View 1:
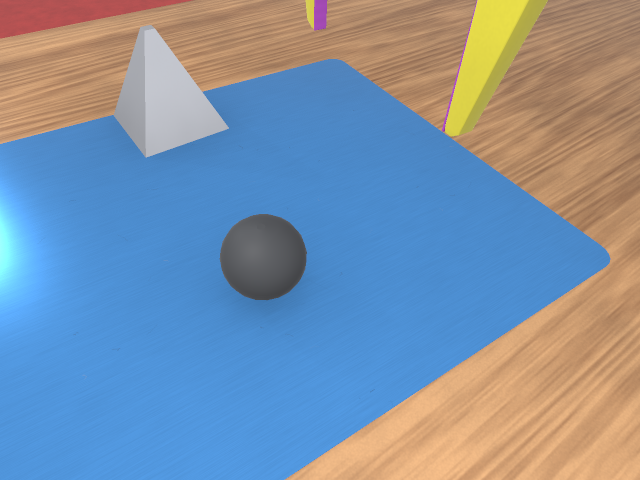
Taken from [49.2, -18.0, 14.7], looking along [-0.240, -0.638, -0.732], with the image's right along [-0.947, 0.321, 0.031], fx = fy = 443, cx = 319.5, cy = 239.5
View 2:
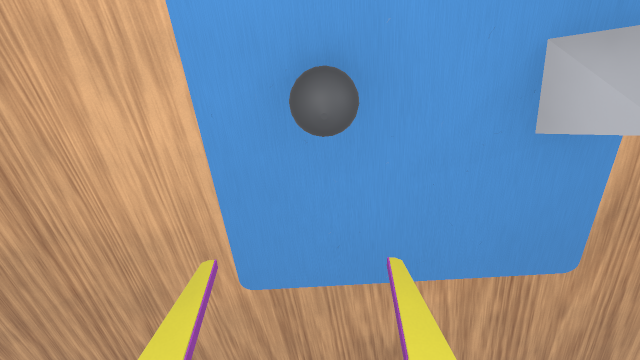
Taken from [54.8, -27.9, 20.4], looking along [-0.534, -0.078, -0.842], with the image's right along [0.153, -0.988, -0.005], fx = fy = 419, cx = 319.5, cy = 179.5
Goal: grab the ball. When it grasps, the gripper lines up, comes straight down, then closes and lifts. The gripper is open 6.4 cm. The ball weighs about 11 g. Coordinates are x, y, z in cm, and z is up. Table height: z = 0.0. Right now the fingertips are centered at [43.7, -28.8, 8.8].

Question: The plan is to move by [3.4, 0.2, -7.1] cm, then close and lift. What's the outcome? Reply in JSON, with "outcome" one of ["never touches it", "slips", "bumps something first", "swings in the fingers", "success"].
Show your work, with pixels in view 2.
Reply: Open fingertips: [245, 106] and [379, 103]
Their height above the table: 1.7 cm
Way in: clear.
The fingers overlap it by 1.7 cm from their tips.
Width at the pads: 3.2 cm
Once gripped, the pads press on it head-on.
Weight: about 11 g
Center of mass: [324, 101], 0.1 cm horizontally from the middle of where it's gripped
The pads can hold that.
Answer: {"outcome": "success"}
